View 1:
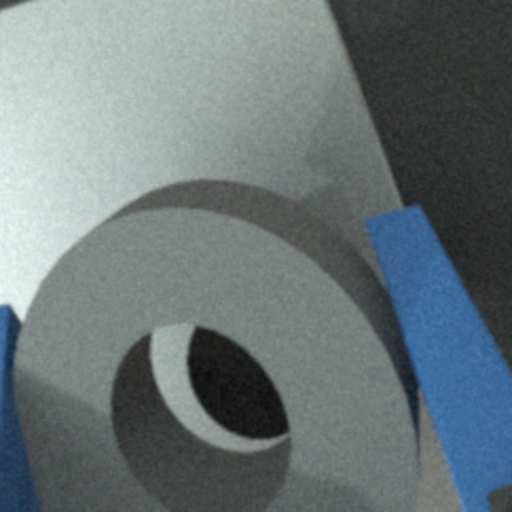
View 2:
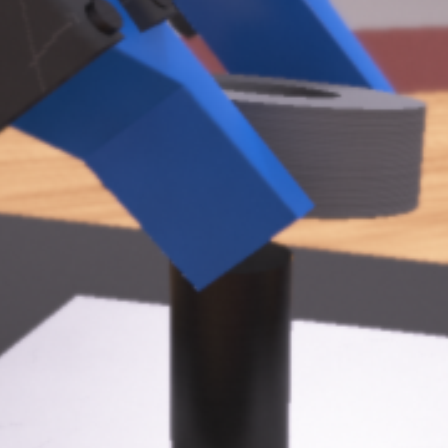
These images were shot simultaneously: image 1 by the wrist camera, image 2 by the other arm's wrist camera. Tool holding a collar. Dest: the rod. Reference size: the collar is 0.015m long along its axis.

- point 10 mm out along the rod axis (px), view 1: (248, 400)
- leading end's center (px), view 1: (227, 363)
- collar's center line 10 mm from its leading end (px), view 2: (267, 126)
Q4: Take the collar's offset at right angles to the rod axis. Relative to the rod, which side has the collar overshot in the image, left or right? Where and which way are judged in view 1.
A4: Left
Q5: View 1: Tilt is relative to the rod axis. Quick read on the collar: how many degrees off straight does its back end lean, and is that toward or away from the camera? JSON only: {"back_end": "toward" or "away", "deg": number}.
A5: {"back_end": "away", "deg": 4.2}
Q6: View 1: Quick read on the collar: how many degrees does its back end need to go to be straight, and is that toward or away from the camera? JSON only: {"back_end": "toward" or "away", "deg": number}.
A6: {"back_end": "toward", "deg": 4.2}
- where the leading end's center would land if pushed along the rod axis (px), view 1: (231, 337)
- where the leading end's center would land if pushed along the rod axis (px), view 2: (262, 254)
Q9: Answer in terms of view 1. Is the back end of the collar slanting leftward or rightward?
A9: It slants leftward.
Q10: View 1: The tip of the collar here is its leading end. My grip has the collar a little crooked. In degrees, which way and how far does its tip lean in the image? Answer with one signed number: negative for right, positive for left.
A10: -8.5°
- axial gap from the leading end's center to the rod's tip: 9.2 mm
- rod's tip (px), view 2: (231, 253)
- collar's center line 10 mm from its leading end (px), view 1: (208, 400)
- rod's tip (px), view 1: (251, 368)
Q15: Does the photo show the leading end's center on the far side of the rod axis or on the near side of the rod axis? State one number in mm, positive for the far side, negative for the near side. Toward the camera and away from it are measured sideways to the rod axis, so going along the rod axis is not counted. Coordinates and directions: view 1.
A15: -3.2
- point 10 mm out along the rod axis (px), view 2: (231, 188)
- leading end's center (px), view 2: (263, 194)
